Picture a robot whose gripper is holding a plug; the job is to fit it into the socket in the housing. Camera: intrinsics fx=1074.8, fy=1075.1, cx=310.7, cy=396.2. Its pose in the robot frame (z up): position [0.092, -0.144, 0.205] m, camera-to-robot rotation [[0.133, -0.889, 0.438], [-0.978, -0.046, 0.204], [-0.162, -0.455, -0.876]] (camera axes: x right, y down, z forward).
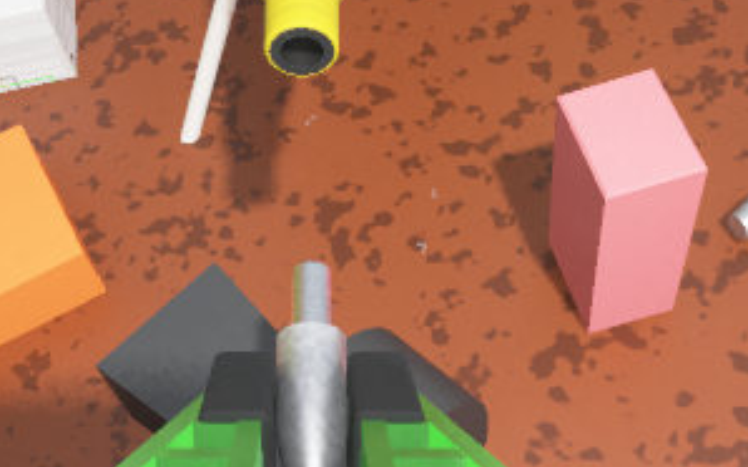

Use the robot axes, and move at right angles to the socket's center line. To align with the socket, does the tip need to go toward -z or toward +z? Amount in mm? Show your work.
Move to the right ≈ -1.4 mm, along [0.13, -0.98, -0.17]
Move further from the camera ≈ -8.9 mm, along [0.01, 0.17, -0.99]
z: -1.4 × -0.17 + -8.9 × -0.99 = 9.0 mm
Answer: +z, 9.0 mm

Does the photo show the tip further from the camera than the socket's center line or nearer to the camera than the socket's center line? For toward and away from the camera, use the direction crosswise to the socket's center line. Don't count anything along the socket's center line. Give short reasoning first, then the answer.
Tip at (311, 267), socket at (301, 51)
Gap along the axis ≈ 29.9 mm
Pushed straight in, it lands at (311, 95)
Its miss has a component of 43.5 px further from the camera
Scale that way ≈ 4.91 px/mm
Offset = 43.5 / 4.91 = 8.9 mm
Answer: Further

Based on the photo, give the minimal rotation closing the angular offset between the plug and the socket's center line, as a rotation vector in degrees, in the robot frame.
[0, 0, 0]

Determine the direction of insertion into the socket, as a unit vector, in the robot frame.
[0.99, 0.13, 0.03]

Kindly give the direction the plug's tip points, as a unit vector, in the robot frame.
[0.99, 0.13, 0.03]

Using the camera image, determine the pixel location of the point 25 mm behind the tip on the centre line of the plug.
(311, 437)

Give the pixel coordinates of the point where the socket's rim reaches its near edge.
(301, 36)

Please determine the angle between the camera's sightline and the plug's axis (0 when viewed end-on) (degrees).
58°

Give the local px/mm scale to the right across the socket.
7.2

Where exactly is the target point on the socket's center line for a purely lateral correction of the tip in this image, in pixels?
(300, 230)

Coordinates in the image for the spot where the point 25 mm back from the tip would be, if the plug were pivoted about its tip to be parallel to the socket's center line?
(311, 437)
